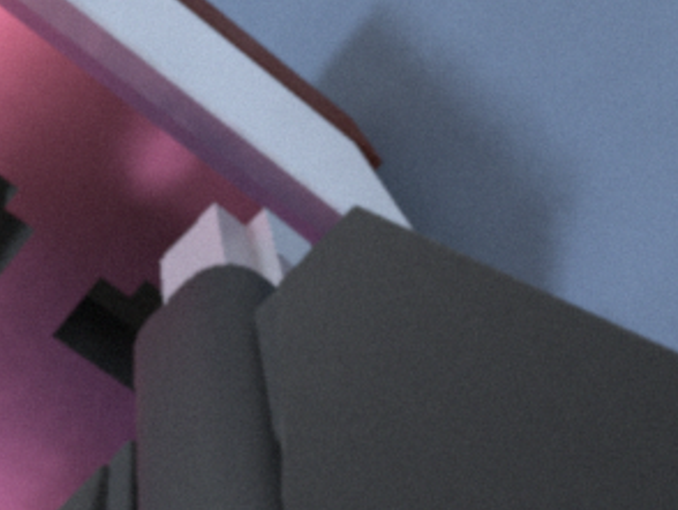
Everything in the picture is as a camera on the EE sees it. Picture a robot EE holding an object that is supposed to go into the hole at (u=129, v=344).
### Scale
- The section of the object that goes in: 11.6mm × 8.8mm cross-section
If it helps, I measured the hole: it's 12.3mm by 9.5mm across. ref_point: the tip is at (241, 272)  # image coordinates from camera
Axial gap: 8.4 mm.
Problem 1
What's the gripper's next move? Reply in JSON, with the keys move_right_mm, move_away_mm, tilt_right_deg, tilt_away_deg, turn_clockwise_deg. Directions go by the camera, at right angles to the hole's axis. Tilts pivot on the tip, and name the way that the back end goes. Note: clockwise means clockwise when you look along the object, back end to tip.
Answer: {"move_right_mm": -10.4, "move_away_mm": 8.8, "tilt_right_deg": 2, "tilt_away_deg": -4, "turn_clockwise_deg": -2}
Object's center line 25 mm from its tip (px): (275, 447)
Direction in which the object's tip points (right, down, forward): [-0.03, -0.48, 0.88]
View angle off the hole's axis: 26°
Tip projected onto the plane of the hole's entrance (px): (230, 235)
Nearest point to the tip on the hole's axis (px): (132, 386)
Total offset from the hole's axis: 13.6 mm
